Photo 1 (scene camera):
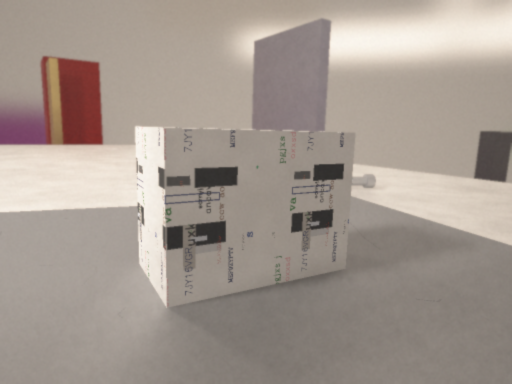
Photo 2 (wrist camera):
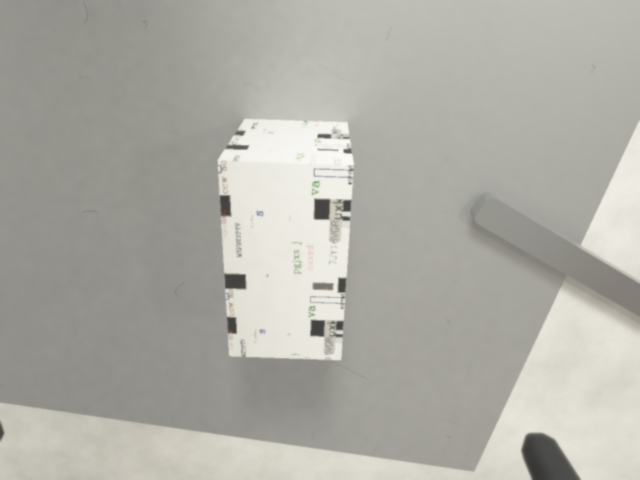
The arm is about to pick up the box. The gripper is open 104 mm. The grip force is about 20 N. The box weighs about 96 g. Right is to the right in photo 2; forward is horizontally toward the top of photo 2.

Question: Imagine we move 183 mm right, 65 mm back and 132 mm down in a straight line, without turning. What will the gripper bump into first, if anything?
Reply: Nothing
